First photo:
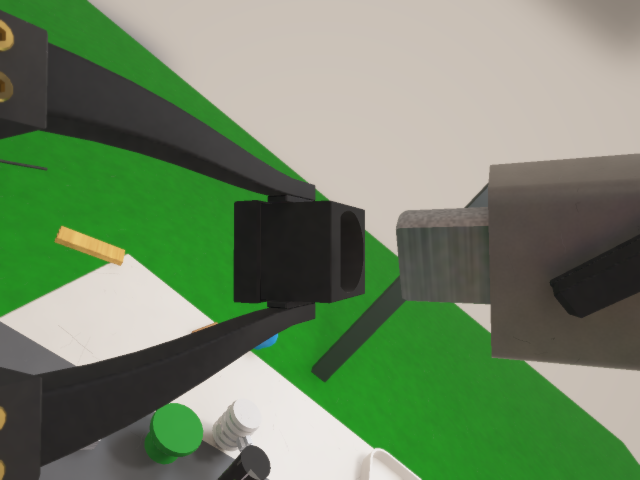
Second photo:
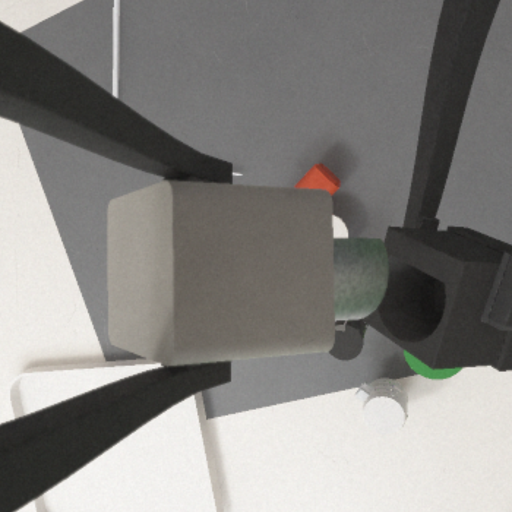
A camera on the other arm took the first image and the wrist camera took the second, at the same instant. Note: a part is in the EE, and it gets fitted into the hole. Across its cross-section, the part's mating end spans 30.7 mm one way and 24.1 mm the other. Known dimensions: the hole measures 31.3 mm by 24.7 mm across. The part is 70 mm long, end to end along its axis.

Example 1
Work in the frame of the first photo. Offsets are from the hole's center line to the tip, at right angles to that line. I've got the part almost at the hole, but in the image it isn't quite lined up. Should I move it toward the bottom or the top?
top

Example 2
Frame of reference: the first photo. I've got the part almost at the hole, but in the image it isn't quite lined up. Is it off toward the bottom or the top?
bottom

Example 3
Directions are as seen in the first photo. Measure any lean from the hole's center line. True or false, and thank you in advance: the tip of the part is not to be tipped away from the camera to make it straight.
False

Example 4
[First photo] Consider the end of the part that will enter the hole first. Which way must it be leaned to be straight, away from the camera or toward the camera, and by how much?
Away from the camera, 2.4°

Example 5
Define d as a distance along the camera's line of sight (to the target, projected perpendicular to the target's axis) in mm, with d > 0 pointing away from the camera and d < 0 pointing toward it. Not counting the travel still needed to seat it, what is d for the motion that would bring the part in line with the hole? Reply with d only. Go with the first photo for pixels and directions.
7.7
